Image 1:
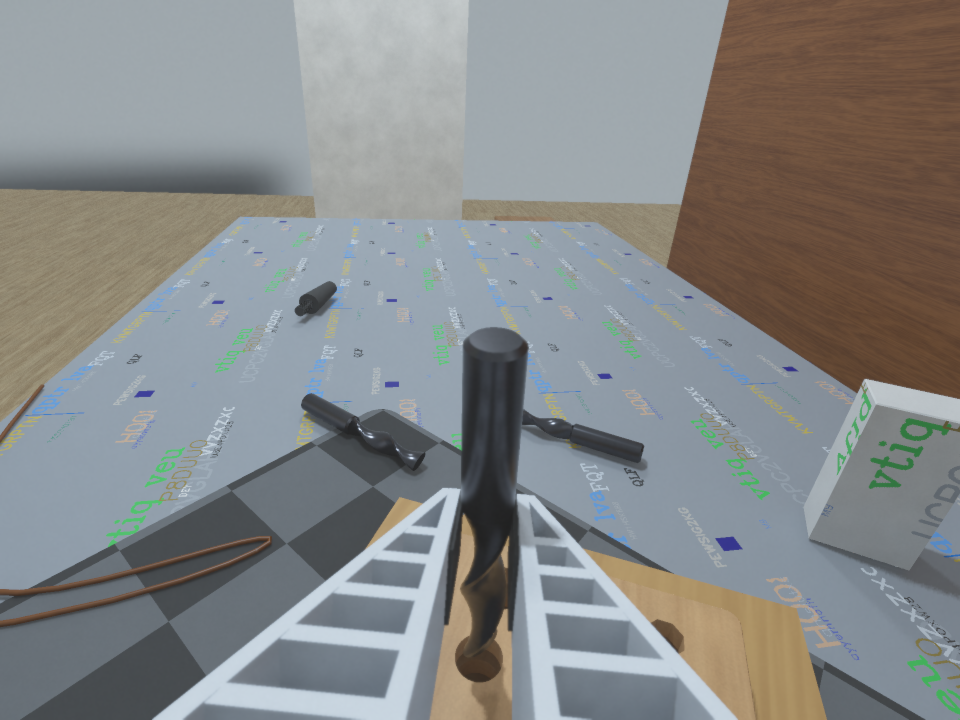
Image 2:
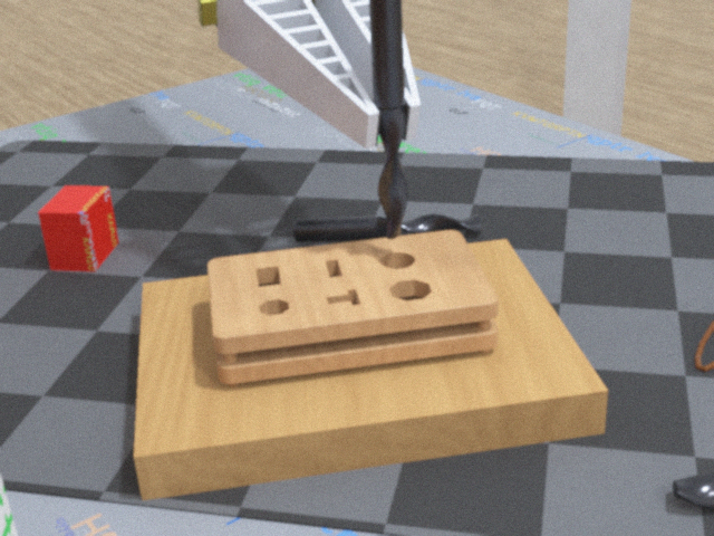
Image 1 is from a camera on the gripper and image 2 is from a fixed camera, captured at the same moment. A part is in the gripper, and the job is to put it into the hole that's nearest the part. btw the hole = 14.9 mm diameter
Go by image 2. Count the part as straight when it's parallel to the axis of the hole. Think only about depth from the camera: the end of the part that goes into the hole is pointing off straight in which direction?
Toward the camera
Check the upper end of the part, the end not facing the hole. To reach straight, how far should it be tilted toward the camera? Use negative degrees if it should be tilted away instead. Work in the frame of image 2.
3°
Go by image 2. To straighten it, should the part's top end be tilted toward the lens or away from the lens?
Toward the lens, 3 degrees.
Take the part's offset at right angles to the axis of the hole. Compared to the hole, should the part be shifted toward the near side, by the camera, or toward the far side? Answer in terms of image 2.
Toward the near side, 2.1 mm.
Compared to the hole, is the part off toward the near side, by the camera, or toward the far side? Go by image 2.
Toward the far side, 2.1 mm.
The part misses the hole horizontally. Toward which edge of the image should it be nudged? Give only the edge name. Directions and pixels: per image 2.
right
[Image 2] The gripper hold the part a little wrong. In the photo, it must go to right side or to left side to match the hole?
Right side
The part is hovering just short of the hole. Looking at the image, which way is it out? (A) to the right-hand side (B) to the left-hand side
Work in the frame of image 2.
B
